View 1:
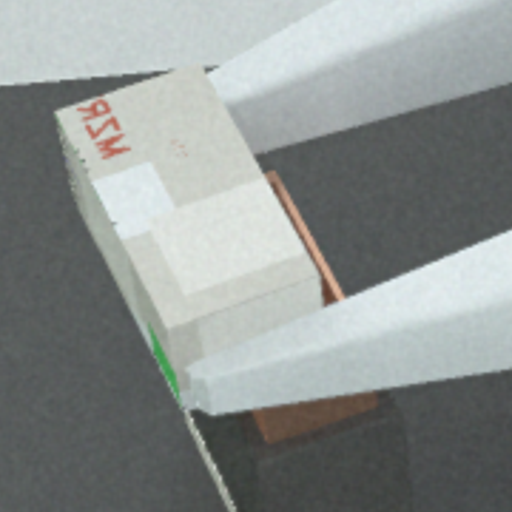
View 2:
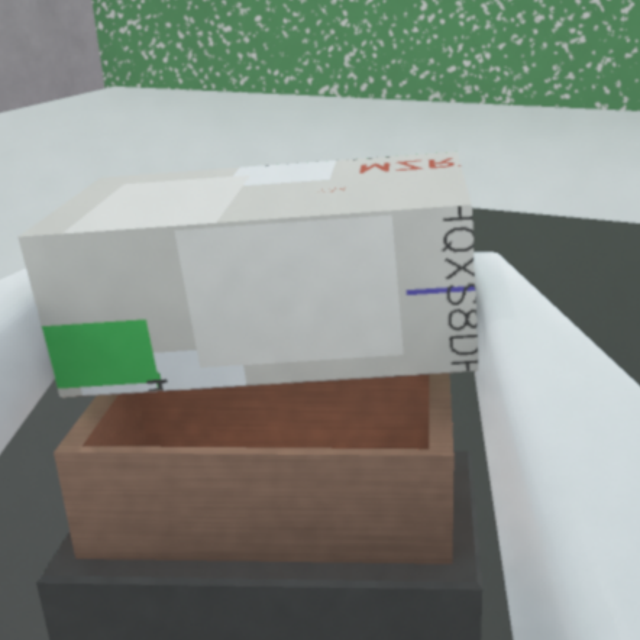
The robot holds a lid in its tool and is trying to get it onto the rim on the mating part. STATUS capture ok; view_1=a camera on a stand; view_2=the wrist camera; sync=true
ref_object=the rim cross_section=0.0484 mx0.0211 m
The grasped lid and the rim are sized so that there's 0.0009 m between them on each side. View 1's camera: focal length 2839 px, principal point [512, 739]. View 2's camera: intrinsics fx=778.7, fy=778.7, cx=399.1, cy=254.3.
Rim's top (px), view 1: [266, 273]
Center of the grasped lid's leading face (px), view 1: [199, 278]
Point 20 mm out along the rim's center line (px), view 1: [253, 191]
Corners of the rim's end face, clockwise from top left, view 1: [167, 205], [275, 170], [370, 344], [257, 382]
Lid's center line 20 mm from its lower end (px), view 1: [185, 200]
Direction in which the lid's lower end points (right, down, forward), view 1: [0.02, 0.53, 0.85]
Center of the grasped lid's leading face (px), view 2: [283, 337]
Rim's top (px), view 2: [268, 406]
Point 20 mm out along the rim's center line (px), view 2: [256, 266]
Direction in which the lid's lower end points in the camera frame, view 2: [0.08, 0.93, 0.35]
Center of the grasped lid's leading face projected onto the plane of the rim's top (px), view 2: [285, 361]
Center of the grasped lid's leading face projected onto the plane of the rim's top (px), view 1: [202, 294]
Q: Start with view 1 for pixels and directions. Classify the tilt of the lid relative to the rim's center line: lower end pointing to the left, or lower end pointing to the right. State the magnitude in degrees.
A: Left, 1°
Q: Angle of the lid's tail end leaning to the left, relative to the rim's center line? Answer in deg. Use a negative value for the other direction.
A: -1
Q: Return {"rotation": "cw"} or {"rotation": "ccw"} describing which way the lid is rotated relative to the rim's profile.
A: {"rotation": "ccw"}
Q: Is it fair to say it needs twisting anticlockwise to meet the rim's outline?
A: No
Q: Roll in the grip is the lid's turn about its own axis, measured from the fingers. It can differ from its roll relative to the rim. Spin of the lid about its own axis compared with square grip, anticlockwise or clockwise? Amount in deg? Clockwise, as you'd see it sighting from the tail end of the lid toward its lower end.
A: 0°
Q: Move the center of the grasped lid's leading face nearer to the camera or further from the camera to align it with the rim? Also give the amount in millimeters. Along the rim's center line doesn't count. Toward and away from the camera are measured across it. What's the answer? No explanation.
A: Further, 3 mm
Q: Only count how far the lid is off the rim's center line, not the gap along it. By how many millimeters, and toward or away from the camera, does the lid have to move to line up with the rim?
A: 3 mm away from the camera.
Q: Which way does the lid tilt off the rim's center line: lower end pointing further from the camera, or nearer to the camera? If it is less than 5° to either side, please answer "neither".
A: neither
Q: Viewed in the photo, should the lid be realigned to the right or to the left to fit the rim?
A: Right
